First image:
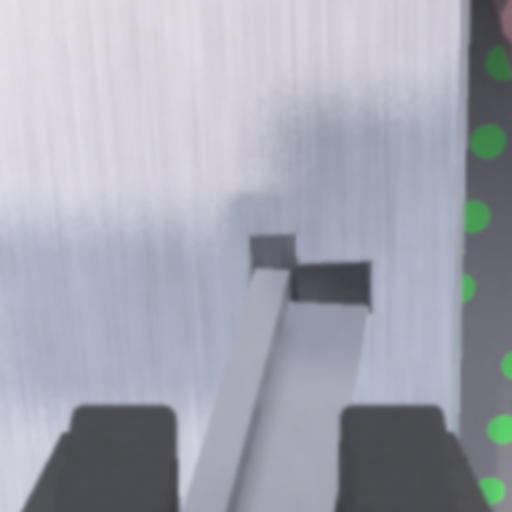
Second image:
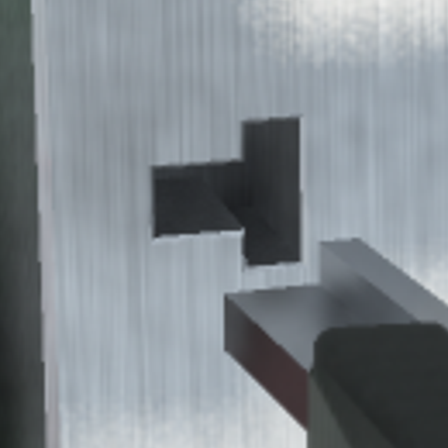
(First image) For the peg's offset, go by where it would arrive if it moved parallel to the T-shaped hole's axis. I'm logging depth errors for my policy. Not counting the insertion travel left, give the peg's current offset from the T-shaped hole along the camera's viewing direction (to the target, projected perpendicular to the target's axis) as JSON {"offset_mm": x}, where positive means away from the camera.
{"offset_mm": -3.3}

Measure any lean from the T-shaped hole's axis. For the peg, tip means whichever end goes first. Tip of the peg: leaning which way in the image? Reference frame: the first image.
Right

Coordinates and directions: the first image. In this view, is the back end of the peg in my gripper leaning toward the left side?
Yes
